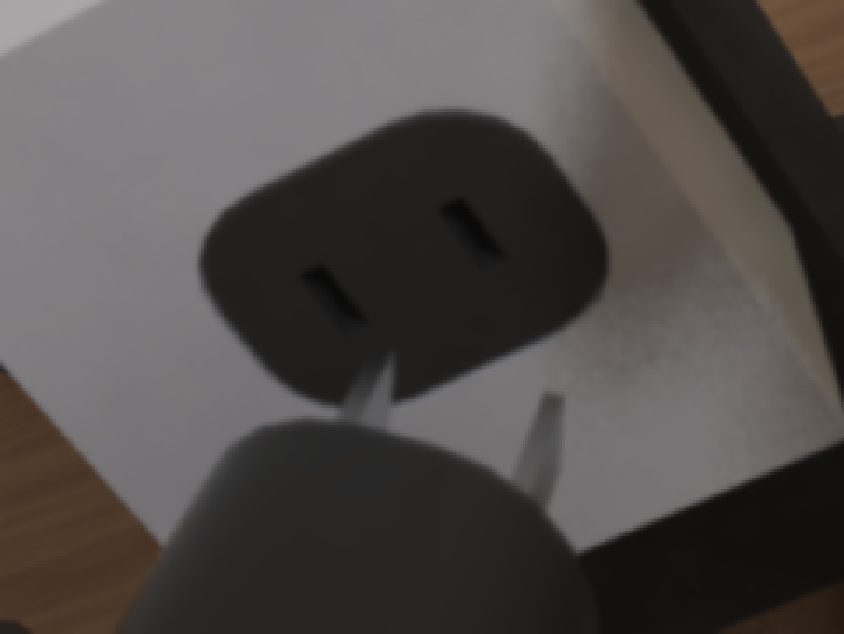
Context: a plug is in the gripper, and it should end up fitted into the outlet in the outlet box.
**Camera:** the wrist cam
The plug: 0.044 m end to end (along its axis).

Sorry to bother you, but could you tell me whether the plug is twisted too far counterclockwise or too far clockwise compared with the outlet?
Clockwise

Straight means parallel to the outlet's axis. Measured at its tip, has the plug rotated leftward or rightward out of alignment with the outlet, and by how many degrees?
Rightward, 18°

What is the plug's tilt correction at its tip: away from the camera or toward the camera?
The tip needs 9° toward the camera.

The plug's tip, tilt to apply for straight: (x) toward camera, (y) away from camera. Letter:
x

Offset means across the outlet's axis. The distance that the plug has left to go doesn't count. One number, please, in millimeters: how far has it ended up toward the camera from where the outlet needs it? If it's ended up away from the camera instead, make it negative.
-1.6 mm

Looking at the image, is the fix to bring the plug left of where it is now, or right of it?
The fix is to bring it left.

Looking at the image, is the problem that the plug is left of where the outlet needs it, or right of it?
It's right of it.
